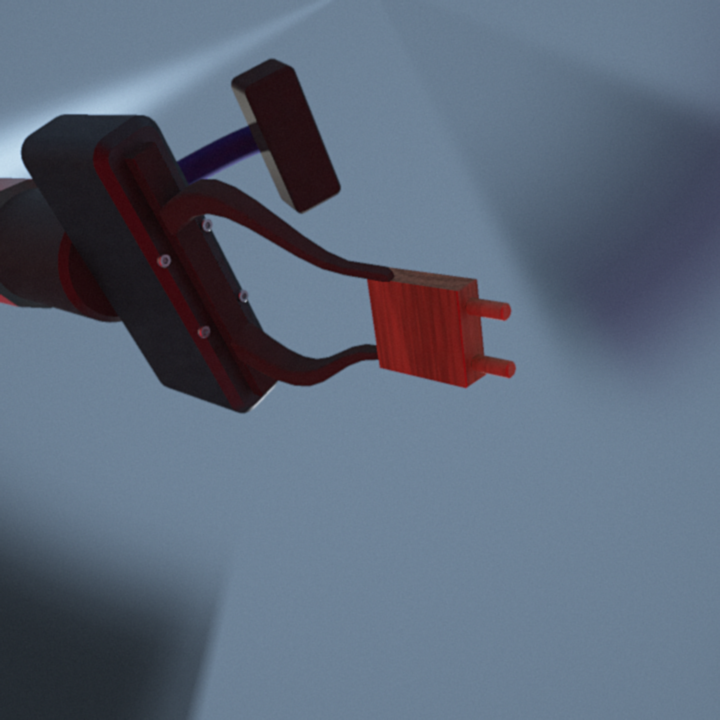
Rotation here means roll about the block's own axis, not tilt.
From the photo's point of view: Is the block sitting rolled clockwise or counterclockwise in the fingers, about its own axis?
clockwise
